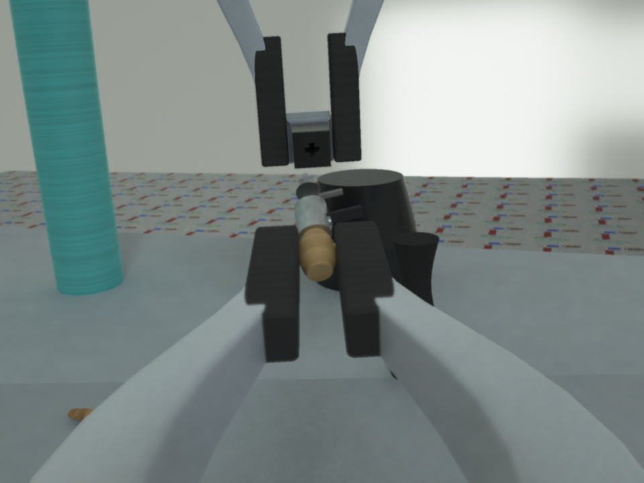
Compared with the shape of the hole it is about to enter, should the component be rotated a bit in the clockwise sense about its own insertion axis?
Yes
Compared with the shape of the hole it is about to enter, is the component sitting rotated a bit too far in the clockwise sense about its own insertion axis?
No
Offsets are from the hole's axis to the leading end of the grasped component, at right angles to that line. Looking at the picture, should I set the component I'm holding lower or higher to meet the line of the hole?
higher
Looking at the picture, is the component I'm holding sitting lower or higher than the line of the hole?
lower
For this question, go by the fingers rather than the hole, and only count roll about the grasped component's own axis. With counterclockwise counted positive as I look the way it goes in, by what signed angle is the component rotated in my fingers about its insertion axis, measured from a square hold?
10°
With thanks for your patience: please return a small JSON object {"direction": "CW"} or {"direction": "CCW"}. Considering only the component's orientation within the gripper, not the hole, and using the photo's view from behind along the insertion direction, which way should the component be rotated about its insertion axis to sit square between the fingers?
{"direction": "CW"}
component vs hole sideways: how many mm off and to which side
2.6 mm, left
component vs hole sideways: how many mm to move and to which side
2.6 mm, right
